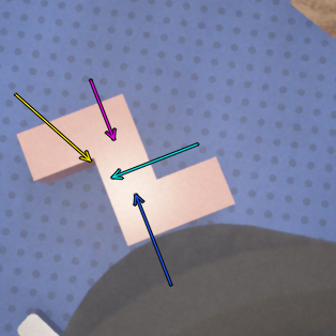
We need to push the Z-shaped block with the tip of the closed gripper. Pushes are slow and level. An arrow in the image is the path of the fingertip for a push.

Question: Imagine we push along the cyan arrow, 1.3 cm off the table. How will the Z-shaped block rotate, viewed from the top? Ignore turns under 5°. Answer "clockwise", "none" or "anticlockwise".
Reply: none
